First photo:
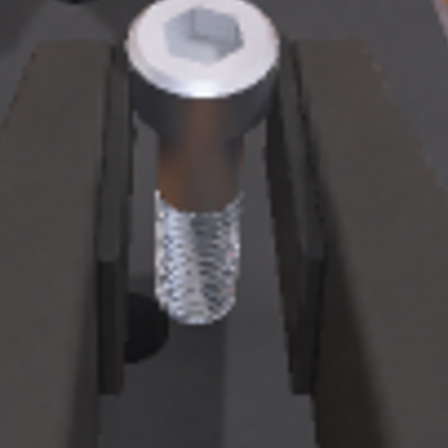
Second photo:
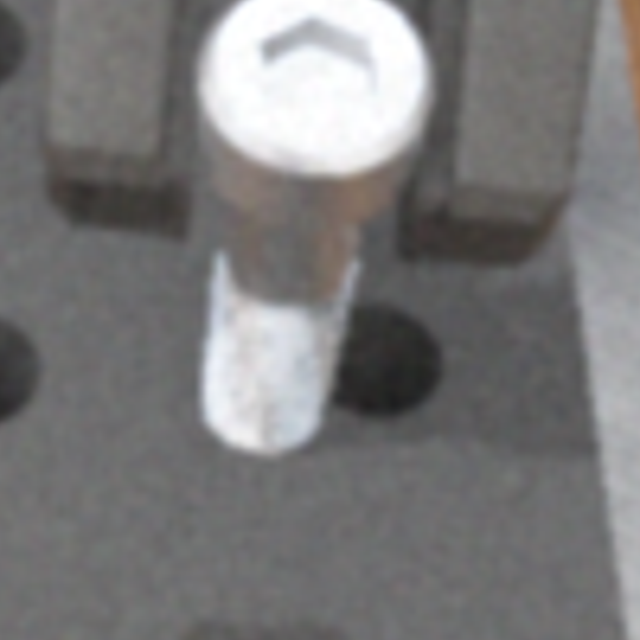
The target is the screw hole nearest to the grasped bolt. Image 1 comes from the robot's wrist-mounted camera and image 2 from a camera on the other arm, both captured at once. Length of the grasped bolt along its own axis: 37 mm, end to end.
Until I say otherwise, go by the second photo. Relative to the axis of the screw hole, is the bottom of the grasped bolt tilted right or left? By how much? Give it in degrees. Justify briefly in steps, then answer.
Bottom at (263, 400)
30 mm back along its center line: (306, 139)
If it were straight, that would be at (305, 131)
The difference has a component of 2.6 px right
At about 18.26 px/mm, that's 2.6 / 18.26 = 0.1 mm
Its top leans asin(0.1 / 30) = 0° that way
Answer: 0 degrees
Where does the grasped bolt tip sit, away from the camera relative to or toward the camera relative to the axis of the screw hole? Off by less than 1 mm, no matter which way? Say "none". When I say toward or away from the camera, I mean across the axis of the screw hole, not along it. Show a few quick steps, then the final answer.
The second photo: bottom at (263, 400), screw hole at (376, 360)
The first photo: bottom at (196, 294), screw hole at (125, 327)
Let g be the gap along the axis, d the offset away from the second photo's camera, and s the offset to the right in the second photo
s ≈ -6.6 mm
In the second photo it looks -4.0 mm out along the axis: 0.52 g + 0.86 d + 0.03 s = -4.0
In the first photo it looks 3.1 mm out along the axis: 0.54 g - 0.83 d + 0.12 s = 3.1
Solving: g = 0.2 mm, d = -4.6 mm
Answer: Toward
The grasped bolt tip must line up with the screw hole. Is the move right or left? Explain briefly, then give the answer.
Bottom at (263, 400), screw hole at (376, 360)
Gap along the axis ≈ 0.2 mm
Pushed straight in, it lands at (263, 402)
Its miss has a component of 103.3 px left
Scale that way ≈ 15.67 px/mm
Offset = 103.3 / 15.67 = 6.6 mm
Answer: Right
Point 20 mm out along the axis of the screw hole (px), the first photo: (121, 206)
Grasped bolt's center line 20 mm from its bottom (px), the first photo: (199, 168)
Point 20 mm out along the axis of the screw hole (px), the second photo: (413, 188)
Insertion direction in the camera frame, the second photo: [-0.01, 0.50, 0.87]
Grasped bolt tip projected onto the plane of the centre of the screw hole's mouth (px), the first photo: (196, 295)
